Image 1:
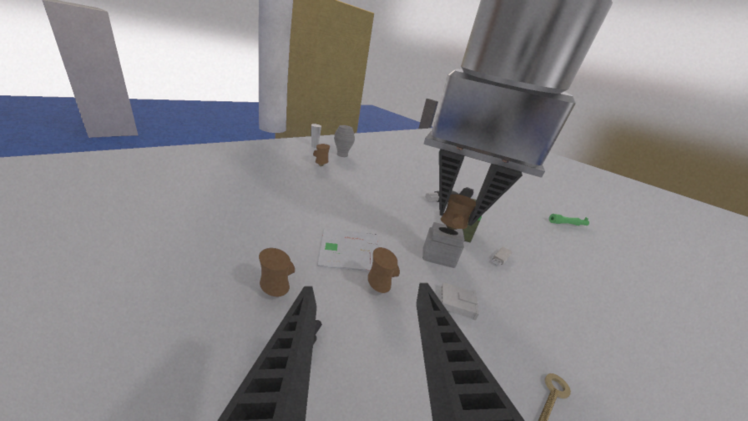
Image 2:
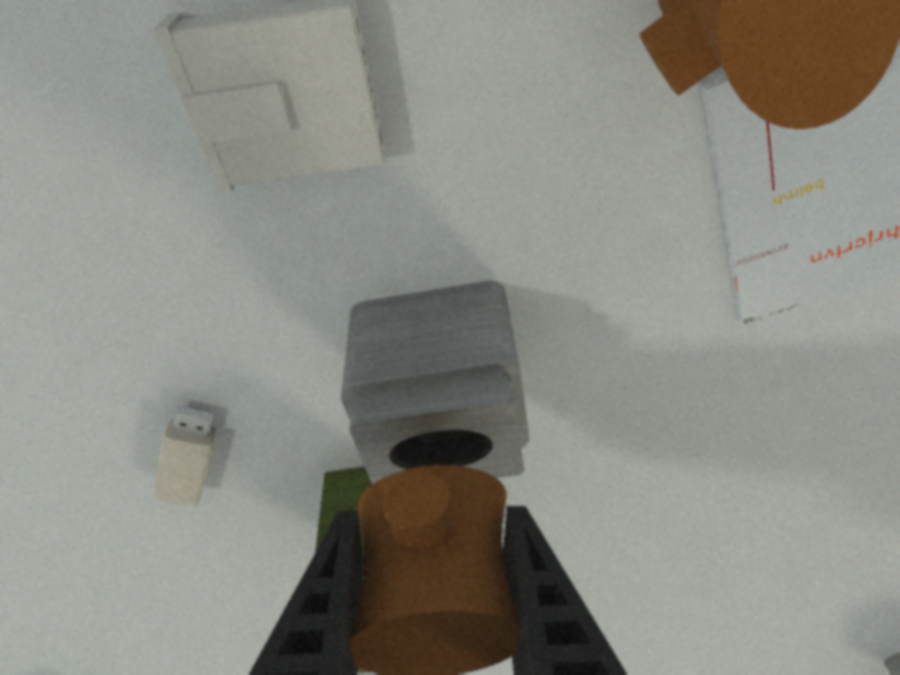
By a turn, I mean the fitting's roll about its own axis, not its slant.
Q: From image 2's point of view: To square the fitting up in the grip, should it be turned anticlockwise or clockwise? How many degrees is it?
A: Clockwise, 10 degrees

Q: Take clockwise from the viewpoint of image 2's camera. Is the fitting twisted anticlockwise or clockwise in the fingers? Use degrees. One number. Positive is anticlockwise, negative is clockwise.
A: 10

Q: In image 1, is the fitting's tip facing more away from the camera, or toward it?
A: Away

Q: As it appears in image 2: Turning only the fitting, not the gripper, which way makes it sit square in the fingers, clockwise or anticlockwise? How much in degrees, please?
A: Clockwise, 10 degrees

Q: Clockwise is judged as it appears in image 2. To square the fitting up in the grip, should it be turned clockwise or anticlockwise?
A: Clockwise
